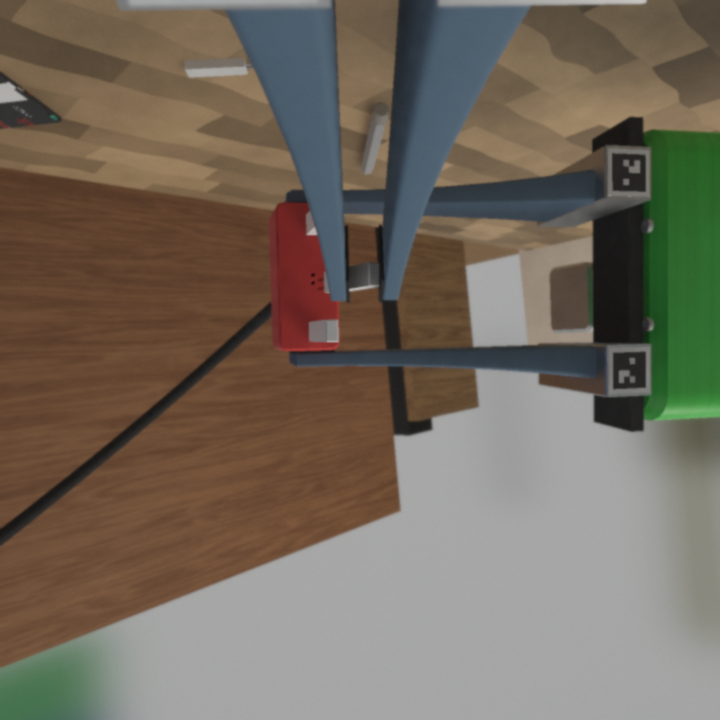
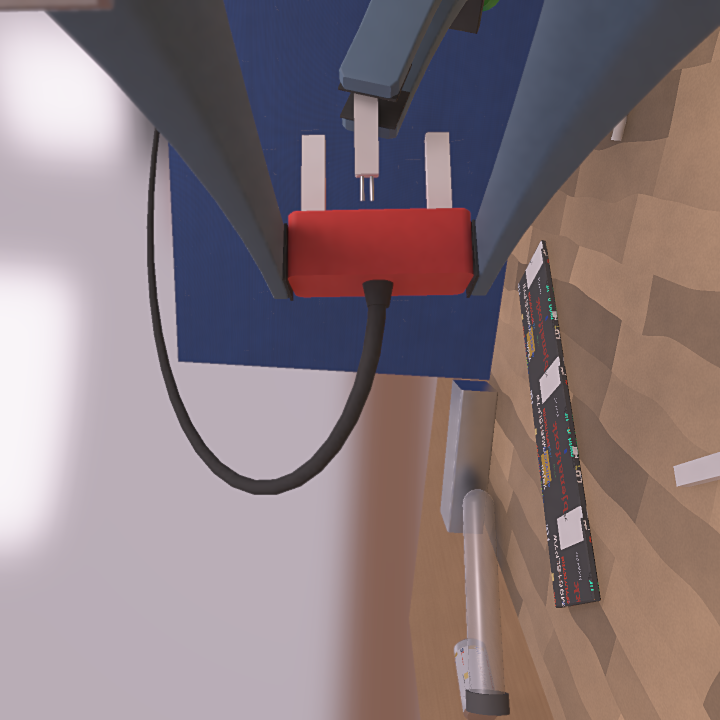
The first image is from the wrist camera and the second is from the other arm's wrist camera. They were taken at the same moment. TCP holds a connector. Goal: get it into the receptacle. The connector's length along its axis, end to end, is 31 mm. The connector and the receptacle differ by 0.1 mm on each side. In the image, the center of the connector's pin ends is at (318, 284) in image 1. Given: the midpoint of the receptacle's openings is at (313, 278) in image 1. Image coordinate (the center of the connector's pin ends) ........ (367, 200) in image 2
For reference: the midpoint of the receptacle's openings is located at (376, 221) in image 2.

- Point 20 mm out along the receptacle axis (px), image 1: (327, 271)
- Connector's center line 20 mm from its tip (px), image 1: (353, 278)
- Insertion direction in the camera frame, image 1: [-0.28, -0.03, 0.96]
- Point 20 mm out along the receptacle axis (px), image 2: (375, 151)
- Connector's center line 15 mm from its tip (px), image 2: (366, 141)
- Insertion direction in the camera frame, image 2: [0.01, 0.99, -0.17]
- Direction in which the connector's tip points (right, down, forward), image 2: [0.02, 0.99, 0.11]
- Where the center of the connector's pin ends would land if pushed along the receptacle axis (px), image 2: (367, 220)
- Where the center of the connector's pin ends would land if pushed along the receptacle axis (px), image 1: (315, 286)
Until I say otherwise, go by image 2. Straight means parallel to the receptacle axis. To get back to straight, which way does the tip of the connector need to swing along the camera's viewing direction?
Toward the camera
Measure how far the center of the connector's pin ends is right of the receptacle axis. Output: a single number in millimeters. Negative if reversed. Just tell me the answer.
-2.4
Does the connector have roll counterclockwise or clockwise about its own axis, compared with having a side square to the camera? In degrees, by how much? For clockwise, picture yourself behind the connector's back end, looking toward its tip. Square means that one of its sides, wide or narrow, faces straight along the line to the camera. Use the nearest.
Hard to tell from this view: probably between 6 degrees clockwise and 29 degrees counterclockwise. I'd look again from closer, or from another side.
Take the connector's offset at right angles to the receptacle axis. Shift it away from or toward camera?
Away
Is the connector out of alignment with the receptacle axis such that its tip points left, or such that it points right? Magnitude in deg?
0 degrees
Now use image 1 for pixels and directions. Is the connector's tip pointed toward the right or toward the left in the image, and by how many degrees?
Toward the left, 16°
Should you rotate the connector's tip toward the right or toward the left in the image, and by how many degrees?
Toward the right, 16°
